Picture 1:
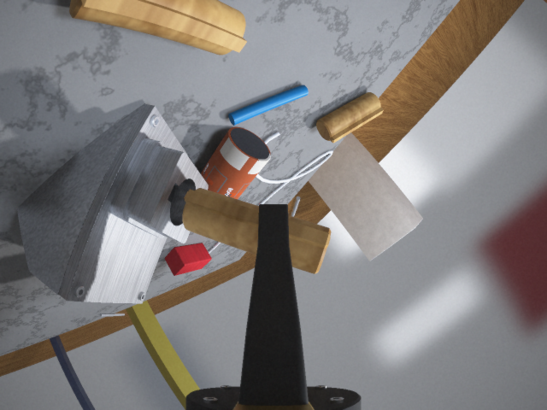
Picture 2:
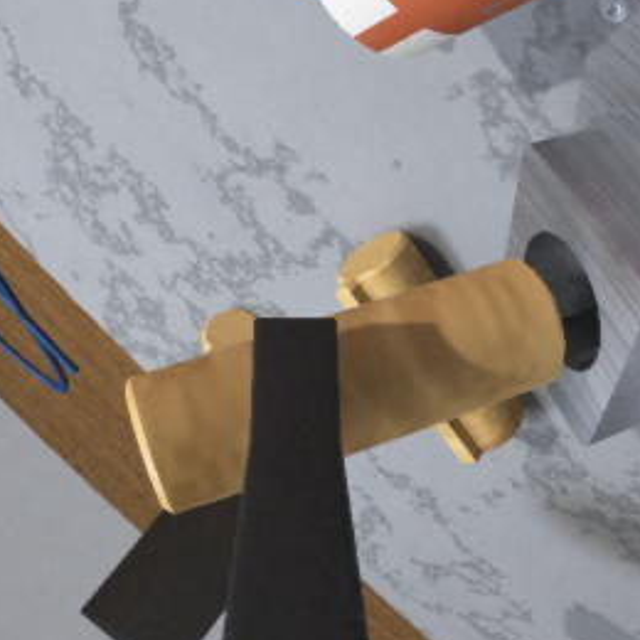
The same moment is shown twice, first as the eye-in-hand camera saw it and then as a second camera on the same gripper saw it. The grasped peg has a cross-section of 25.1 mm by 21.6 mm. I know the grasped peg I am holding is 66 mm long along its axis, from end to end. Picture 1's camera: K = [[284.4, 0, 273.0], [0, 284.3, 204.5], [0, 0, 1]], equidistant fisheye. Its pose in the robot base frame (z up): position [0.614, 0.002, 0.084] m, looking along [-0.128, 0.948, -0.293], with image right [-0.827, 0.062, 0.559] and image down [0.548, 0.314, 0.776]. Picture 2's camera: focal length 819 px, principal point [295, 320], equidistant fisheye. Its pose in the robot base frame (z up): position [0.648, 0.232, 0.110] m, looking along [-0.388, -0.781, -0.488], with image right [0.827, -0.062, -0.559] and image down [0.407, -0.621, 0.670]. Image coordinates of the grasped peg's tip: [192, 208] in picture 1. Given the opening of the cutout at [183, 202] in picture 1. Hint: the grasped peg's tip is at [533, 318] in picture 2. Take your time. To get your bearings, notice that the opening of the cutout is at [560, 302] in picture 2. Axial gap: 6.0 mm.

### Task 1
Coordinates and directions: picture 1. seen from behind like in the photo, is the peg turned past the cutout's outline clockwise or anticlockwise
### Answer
clockwise

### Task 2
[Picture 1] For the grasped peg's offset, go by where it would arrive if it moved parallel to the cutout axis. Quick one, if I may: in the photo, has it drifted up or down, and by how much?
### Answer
Down, 1.3 mm

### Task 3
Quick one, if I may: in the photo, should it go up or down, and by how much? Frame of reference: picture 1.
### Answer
Up, 1.3 mm
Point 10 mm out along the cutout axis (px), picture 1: [201, 208]
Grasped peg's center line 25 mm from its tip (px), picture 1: [239, 224]
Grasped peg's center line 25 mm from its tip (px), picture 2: [395, 366]
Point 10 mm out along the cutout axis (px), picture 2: [509, 319]
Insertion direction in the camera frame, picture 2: [0.94, -0.29, 0.16]
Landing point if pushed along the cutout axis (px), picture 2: [564, 308]
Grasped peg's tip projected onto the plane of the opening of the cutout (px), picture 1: [182, 204]

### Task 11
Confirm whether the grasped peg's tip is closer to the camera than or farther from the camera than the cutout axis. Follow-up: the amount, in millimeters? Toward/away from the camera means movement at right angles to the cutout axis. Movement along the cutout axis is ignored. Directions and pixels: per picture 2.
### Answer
0.7 mm closer

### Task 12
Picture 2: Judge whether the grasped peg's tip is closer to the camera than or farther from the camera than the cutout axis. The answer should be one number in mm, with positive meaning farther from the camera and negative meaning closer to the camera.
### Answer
-0.7

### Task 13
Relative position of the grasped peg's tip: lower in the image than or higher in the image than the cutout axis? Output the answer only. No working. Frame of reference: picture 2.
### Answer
Lower
